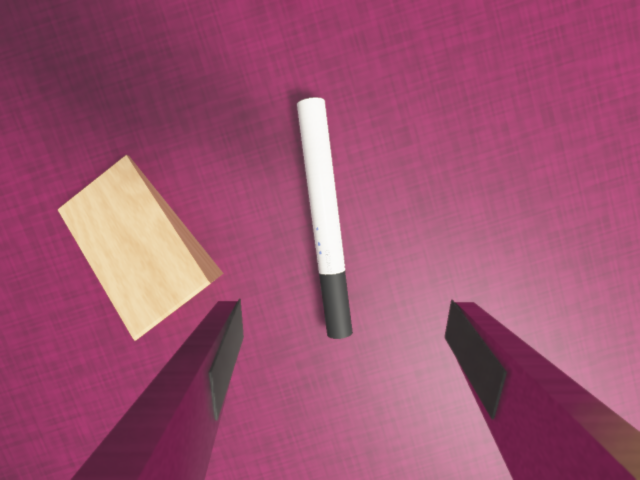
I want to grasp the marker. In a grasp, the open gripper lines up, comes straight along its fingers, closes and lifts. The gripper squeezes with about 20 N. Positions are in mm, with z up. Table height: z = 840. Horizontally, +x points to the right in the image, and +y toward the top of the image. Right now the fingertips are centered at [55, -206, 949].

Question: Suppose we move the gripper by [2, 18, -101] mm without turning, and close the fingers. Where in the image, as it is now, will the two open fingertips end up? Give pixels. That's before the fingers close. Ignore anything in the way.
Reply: [281, 232] and [385, 232]

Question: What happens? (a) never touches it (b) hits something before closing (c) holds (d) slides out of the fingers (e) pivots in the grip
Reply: c
